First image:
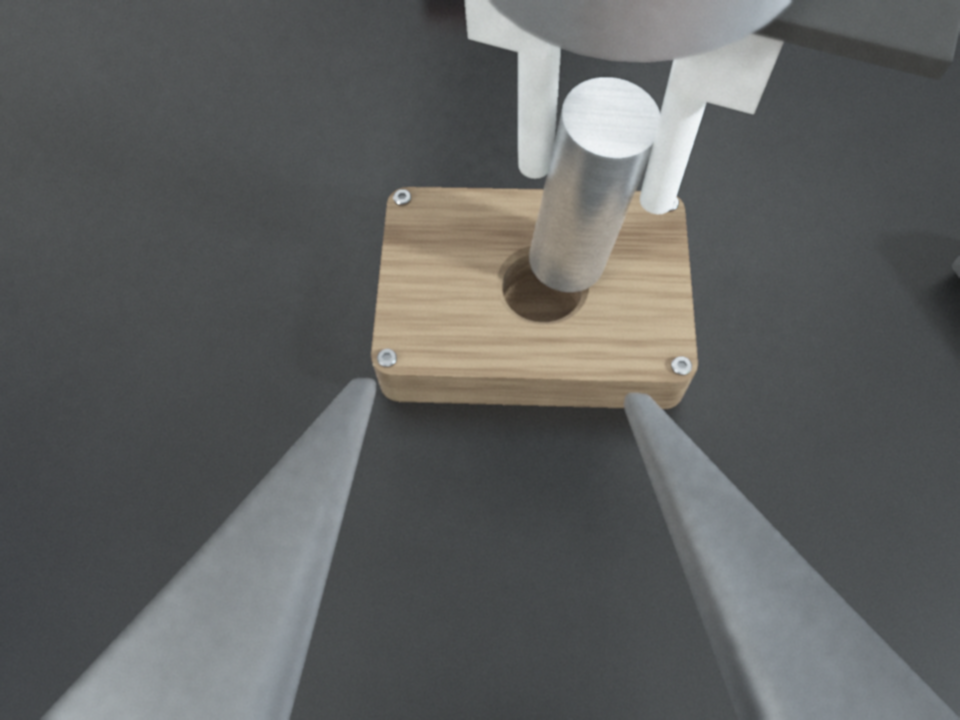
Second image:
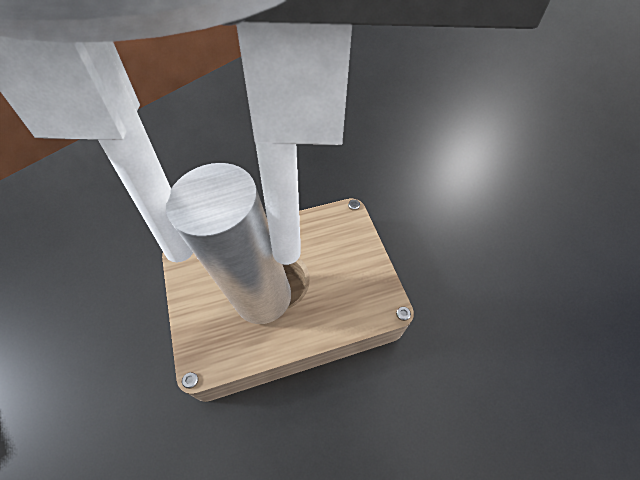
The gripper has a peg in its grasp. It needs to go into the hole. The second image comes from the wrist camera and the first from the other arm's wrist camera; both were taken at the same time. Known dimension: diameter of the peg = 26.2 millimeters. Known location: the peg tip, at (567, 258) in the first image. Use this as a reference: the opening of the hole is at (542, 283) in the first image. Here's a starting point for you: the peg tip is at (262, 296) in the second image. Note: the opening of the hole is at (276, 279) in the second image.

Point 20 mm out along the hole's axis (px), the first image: (545, 252)
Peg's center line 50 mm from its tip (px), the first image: (594, 170)
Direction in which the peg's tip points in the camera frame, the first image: [-0.06, 0.40, 0.91]
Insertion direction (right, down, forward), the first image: [0.02, 0.43, 0.90]
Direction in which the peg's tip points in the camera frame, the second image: [0.07, 0.51, 0.86]
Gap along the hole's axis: 4 mm
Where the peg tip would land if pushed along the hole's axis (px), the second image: (263, 299)
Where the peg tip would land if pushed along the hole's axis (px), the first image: (566, 264)
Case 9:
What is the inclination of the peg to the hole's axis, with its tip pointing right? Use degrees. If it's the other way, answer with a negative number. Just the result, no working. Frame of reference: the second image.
5
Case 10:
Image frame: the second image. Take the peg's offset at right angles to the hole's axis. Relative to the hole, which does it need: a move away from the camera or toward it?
away
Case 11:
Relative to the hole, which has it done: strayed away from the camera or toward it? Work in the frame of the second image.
toward
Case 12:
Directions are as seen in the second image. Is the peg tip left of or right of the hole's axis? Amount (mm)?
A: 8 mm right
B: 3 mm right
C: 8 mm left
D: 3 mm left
C
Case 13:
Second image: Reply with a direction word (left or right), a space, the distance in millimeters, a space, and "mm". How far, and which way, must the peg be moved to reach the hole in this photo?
right 8 mm
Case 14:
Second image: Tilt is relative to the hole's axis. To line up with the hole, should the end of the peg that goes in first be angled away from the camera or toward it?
away
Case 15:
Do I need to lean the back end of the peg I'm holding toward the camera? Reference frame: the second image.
Yes.
